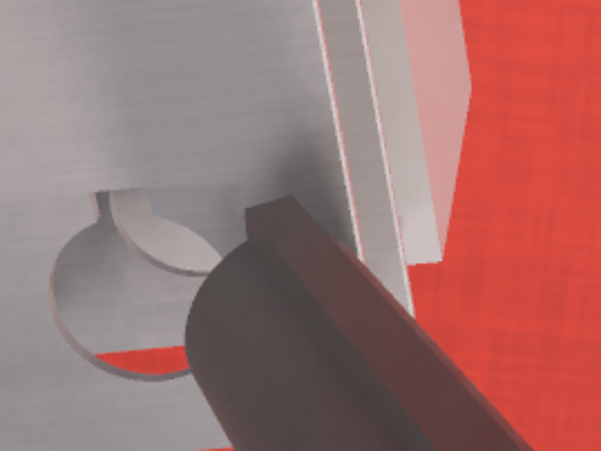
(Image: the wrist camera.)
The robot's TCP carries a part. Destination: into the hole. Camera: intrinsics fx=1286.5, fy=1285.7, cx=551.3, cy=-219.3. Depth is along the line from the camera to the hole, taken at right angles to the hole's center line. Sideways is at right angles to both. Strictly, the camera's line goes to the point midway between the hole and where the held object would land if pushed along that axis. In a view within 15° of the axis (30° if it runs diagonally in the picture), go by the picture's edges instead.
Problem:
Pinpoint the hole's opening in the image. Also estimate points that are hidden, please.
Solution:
(143, 299)
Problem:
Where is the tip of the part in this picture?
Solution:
(277, 316)
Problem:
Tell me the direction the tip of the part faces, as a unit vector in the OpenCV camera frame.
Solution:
[-0.52, -0.12, 0.85]
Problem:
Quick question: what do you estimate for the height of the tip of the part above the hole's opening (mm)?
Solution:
6.5
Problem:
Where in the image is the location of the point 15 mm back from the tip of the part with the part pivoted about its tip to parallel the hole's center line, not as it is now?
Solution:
(248, 401)
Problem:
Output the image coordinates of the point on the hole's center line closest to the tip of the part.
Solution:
(126, 331)
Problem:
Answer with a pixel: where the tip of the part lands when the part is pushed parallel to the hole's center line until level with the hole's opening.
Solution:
(289, 284)
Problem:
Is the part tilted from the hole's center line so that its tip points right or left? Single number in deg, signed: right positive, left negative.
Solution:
-27
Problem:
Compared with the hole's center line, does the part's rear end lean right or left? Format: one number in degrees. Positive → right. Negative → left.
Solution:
27
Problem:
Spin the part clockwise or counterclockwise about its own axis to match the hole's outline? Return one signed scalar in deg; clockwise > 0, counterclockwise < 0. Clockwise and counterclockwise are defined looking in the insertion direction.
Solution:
-6
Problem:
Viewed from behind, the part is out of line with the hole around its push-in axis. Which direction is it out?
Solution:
Clockwise
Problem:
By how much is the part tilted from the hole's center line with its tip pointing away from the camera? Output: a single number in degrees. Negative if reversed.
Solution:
19
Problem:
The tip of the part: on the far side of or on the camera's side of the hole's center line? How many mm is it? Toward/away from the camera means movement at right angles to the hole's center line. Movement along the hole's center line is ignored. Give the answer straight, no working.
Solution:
10.1 mm to the camera's side
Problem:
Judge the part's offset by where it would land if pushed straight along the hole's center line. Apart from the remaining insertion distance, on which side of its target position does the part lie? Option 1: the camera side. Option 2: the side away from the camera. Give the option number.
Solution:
1
